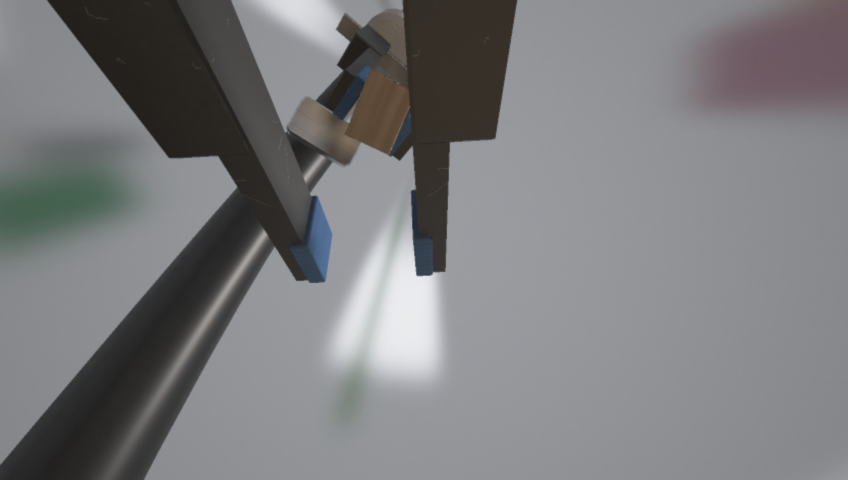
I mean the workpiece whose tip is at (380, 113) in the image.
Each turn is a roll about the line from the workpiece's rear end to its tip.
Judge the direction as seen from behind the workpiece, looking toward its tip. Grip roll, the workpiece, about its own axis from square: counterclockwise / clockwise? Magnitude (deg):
12° clockwise
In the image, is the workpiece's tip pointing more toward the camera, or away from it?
toward
